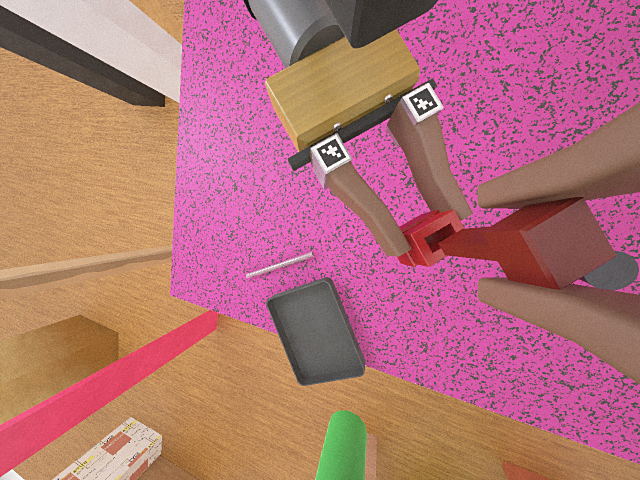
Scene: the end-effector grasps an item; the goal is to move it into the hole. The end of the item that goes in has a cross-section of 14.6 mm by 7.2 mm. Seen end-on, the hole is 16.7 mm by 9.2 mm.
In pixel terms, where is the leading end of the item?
(453, 242)

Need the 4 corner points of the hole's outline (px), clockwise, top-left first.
(424, 238), (450, 223), (459, 237), (432, 253)

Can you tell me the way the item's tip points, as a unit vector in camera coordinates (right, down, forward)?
[-0.02, 0.00, 1.00]

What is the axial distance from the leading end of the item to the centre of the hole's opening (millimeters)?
6.8 mm

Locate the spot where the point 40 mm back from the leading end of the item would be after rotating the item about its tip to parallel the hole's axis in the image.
(536, 243)

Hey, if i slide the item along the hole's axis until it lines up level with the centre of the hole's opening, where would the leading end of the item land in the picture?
(445, 241)

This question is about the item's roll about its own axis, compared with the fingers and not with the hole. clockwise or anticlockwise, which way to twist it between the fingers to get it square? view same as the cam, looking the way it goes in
clockwise

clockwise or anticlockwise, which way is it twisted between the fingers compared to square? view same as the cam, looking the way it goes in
anticlockwise

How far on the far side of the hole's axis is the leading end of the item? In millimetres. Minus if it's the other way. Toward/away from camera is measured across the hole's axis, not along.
+2.0

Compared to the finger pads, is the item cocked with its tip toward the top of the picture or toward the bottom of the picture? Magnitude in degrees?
Up, 1°

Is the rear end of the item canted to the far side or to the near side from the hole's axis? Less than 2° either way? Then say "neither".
neither

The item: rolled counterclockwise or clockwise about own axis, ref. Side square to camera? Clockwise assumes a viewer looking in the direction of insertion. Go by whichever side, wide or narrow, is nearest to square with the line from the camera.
Counterclockwise

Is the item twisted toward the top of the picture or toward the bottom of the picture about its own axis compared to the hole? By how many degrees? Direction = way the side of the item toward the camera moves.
Down, 1°

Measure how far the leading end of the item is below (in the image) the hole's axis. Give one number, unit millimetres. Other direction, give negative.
+2.0

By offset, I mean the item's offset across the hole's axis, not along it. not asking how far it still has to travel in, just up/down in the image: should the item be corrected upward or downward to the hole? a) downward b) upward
b
